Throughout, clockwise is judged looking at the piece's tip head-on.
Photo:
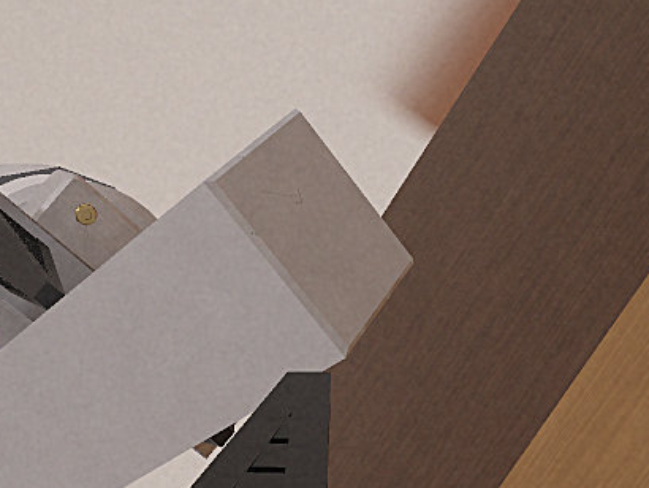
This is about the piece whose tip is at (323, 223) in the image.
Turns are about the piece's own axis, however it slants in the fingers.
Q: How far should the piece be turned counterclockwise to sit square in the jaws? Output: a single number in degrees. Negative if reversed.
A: 15

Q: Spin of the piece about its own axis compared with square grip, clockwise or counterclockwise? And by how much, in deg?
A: 15° clockwise
